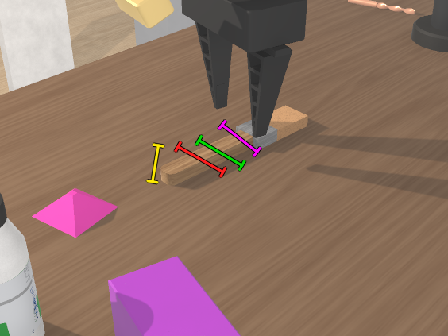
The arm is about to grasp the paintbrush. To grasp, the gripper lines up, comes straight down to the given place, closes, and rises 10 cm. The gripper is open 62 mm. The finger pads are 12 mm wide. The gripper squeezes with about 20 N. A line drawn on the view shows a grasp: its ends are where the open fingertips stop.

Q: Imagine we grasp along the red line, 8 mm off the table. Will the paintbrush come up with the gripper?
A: Yes.
